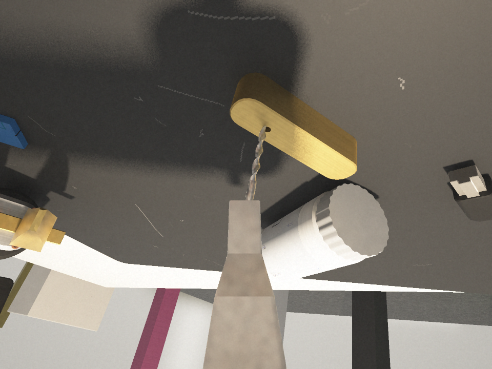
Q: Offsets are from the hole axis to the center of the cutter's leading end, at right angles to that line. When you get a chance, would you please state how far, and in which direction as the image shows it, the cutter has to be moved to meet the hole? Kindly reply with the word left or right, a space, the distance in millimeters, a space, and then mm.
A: right 1.4 mm
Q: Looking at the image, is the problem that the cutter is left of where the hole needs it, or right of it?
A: It's left of it.
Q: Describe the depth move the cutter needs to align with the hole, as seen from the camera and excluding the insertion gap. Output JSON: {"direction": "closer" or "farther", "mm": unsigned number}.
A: {"direction": "farther", "mm": 1.1}
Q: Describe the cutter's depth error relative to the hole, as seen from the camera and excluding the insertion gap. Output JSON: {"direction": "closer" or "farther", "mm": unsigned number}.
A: {"direction": "closer", "mm": 1.1}
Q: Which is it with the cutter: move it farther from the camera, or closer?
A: Move it farther from the camera, 1.1 mm.
